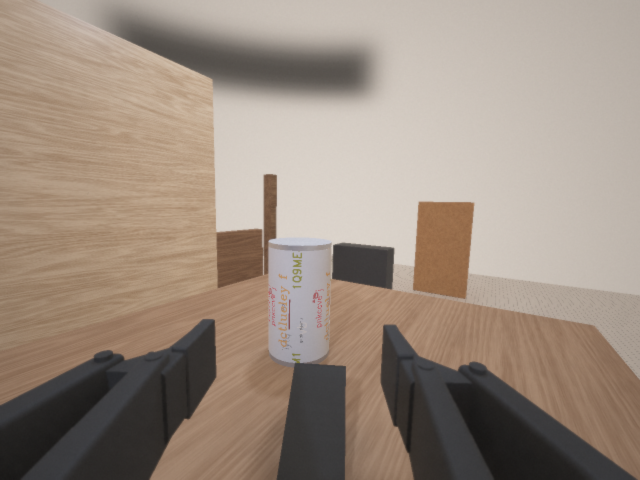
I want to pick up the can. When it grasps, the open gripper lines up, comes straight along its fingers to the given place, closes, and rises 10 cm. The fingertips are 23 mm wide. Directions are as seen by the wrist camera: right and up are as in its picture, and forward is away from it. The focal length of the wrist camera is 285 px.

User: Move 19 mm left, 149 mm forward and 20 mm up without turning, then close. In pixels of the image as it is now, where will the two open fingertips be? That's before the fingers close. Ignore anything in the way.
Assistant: (254, 266) and (326, 268)

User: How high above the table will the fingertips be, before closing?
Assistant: 102 mm

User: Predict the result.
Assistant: The fingers miss it, and close on air.
